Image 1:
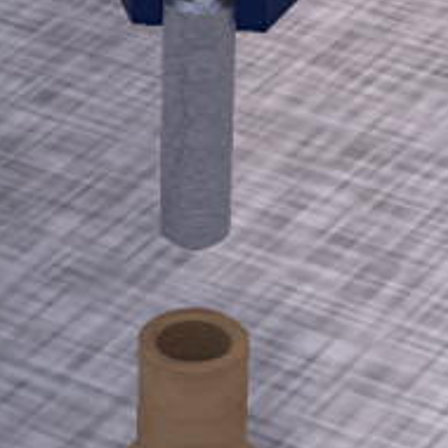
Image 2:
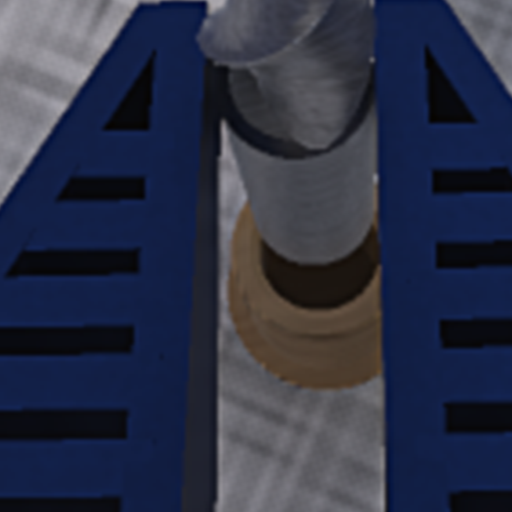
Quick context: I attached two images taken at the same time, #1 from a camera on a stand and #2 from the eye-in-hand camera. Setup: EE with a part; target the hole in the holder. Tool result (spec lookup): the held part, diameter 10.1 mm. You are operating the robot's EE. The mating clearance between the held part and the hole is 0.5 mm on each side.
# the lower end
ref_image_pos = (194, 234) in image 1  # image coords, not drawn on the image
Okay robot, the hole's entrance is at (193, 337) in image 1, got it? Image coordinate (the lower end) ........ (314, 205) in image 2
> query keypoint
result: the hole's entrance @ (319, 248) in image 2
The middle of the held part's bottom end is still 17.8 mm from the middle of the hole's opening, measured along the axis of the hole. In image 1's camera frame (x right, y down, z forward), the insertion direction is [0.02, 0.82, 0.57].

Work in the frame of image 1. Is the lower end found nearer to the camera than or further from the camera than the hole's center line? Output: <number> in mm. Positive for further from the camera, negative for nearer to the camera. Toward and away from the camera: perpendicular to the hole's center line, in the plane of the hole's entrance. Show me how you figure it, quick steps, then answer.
Lower end at (194, 234), hole at (193, 337)
Gap along the axis ≈ 17.8 mm
Pushed straight in, it lands at (192, 338)
Its miss has a component of 1.1 px nearer to the camera
Scale that way ≈ 3.85 px/mm
Offset = 1.1 / 3.85 = 0.3 mm
=> -0.3
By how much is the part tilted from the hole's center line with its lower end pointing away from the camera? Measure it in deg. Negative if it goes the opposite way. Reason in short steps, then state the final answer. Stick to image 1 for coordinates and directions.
If it were straight, the part would be seen about 58° from end-on
It's seen about 58° from end-on
Its tail end leans 58 - 58 = 0°
=> 0
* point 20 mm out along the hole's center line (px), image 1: (196, 220)
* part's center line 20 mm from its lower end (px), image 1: (197, 111)
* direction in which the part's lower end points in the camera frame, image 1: [0.02, 0.82, 0.57]
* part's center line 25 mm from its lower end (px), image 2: (302, 130)
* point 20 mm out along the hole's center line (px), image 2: (312, 203)
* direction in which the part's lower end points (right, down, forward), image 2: [0.04, 0.28, 0.96]
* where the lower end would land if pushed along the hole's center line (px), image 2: (320, 245)
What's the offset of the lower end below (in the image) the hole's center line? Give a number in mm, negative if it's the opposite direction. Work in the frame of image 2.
-0.3
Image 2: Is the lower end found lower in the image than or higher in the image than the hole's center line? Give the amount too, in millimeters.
higher, 0.3 mm
